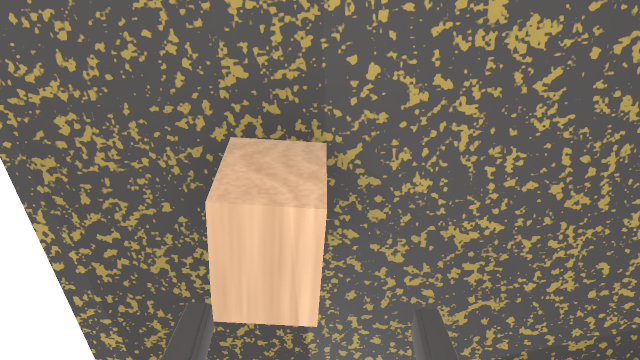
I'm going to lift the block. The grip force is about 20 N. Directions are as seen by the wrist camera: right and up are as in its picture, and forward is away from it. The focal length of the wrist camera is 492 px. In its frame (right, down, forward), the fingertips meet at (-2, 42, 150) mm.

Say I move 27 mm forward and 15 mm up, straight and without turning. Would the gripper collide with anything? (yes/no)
yes

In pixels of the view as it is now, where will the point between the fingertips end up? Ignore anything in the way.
(314, 254)

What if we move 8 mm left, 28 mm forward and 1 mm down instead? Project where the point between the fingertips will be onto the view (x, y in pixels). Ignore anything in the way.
(292, 298)

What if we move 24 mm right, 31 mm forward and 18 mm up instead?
(380, 244)
